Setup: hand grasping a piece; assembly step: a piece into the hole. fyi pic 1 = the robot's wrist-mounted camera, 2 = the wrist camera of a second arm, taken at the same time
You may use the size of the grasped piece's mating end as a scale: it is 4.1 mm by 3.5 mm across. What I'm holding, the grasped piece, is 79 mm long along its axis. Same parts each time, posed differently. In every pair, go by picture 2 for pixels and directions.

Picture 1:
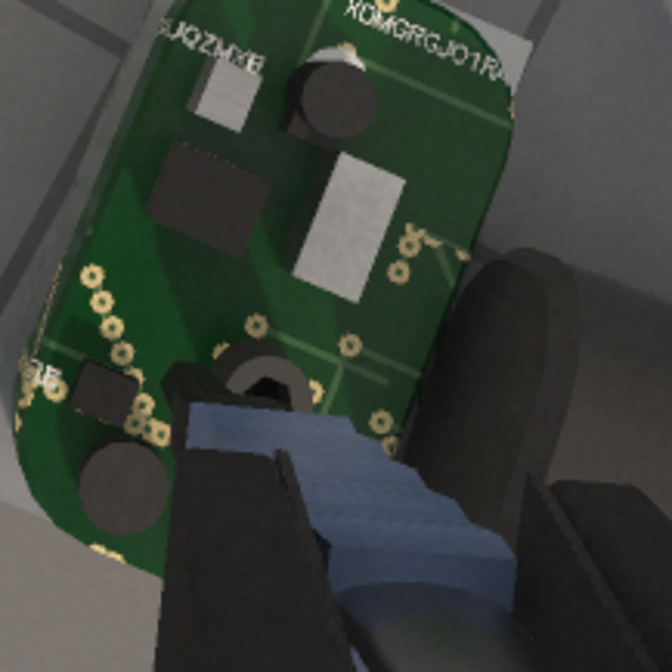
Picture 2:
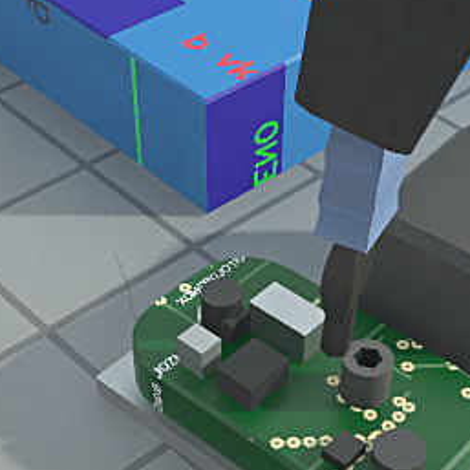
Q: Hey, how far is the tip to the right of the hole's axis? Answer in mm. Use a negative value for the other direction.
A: -5
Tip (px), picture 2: (334, 349)
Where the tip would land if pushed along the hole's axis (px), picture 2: (330, 392)
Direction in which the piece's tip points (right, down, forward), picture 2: [-0.08, 0.72, 0.69]

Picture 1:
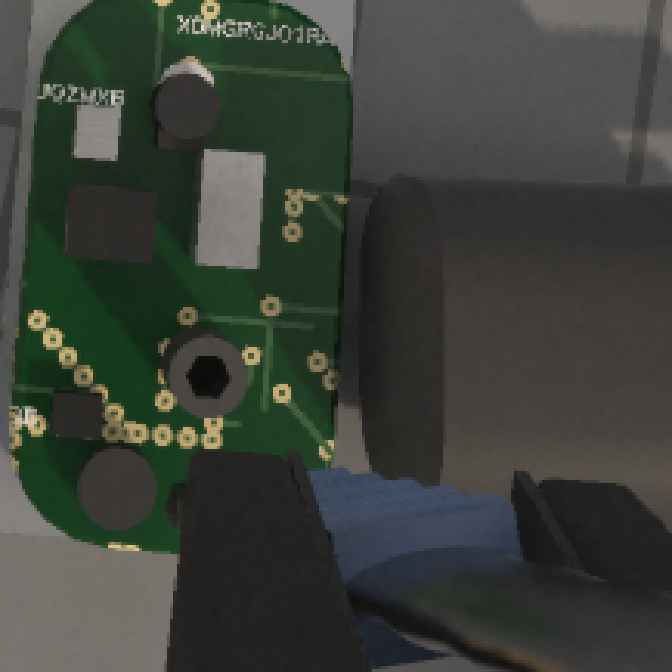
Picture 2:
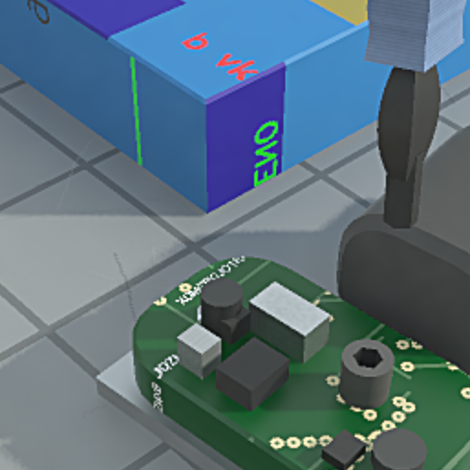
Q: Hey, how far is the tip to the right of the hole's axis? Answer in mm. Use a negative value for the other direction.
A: 2
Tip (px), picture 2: (400, 221)
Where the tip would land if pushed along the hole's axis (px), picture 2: (374, 395)
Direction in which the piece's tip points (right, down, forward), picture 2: [0.00, 0.80, 0.60]

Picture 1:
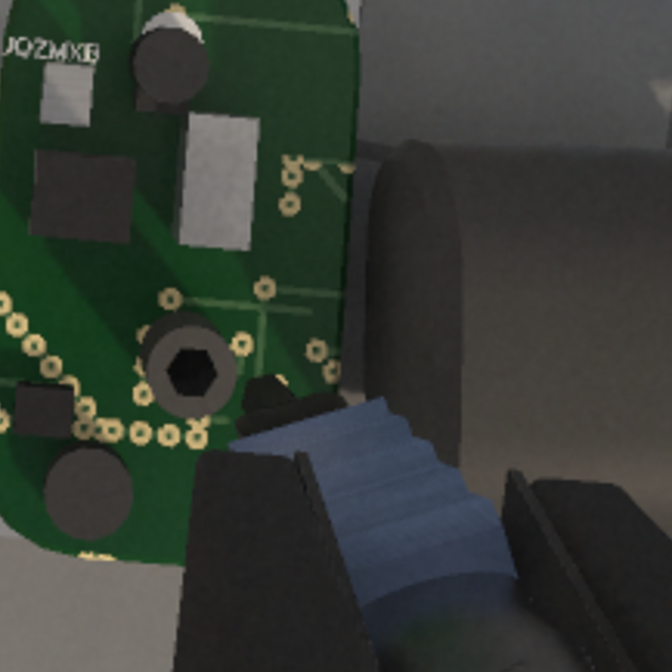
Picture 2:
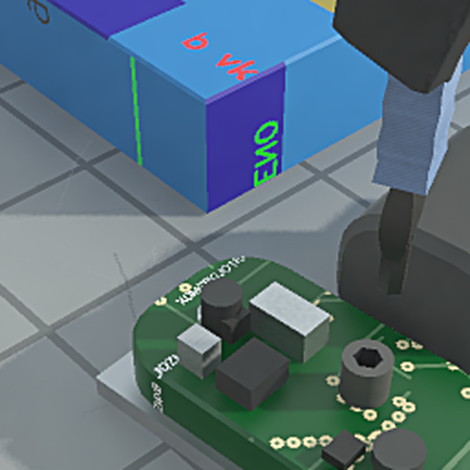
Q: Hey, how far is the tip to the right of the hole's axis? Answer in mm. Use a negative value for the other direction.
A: 2
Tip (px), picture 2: (390, 286)
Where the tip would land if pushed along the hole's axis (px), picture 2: (382, 339)
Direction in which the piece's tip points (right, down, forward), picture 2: [-0.03, 0.67, 0.74]

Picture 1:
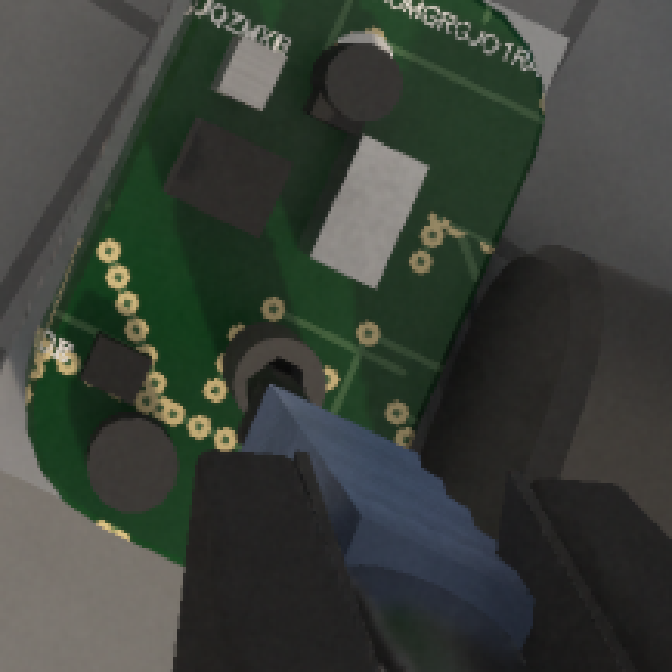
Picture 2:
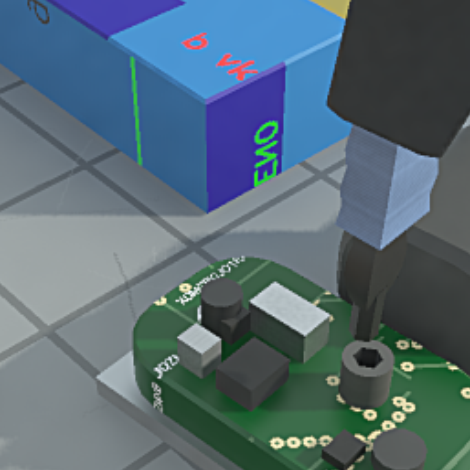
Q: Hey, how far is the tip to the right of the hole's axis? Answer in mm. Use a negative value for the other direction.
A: -1
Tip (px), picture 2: (363, 332)
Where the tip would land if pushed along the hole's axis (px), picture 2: (358, 366)
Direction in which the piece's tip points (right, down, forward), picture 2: [-0.05, 0.66, 0.75]

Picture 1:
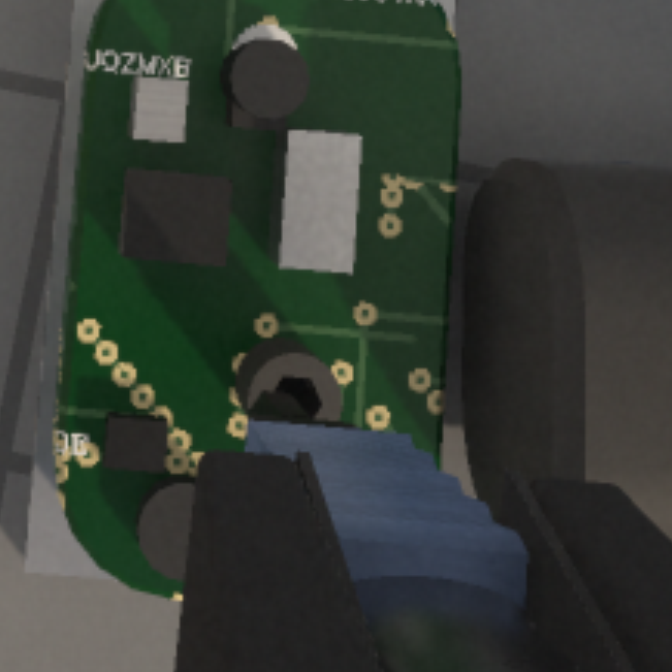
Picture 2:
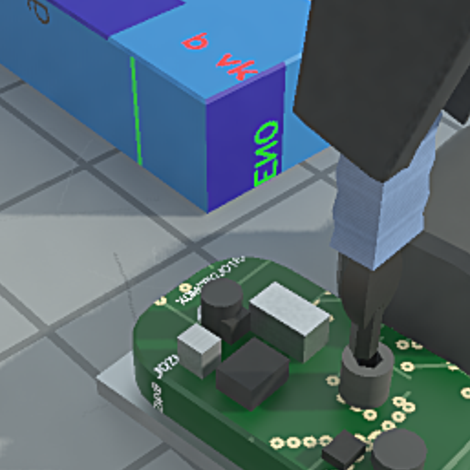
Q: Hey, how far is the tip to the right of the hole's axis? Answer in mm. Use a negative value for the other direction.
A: -1
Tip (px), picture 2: (362, 349)
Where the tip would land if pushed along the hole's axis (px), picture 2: (360, 367)
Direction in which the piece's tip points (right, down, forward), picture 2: [-0.02, 0.66, 0.75]

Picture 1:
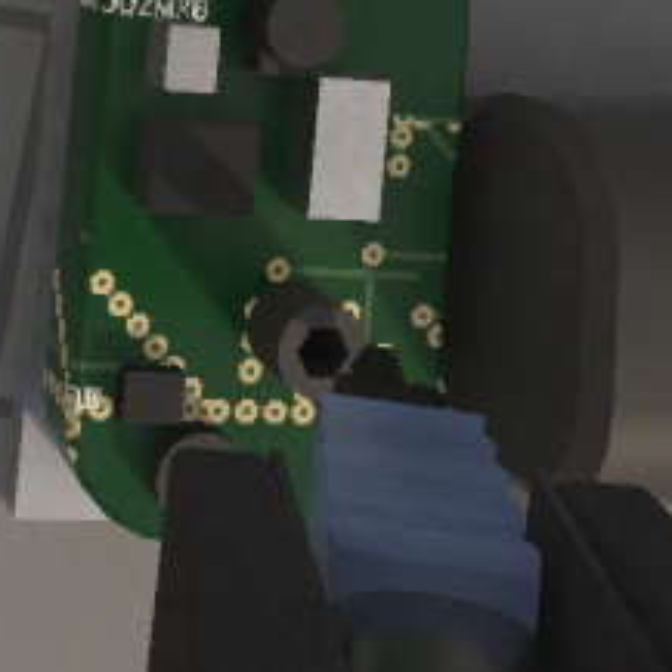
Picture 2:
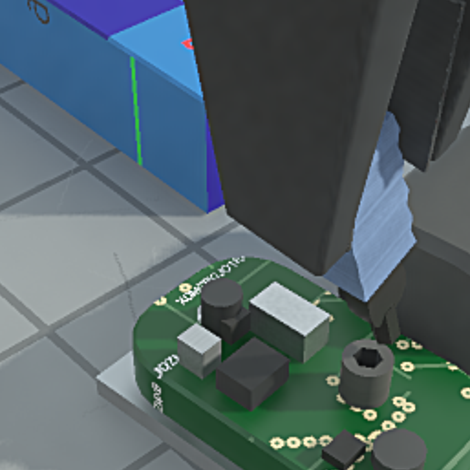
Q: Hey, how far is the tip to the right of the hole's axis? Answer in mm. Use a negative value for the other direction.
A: 2
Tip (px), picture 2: (386, 334)
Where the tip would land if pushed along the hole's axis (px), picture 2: (384, 346)
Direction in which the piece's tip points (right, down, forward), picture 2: [0.21, 0.41, 0.89]
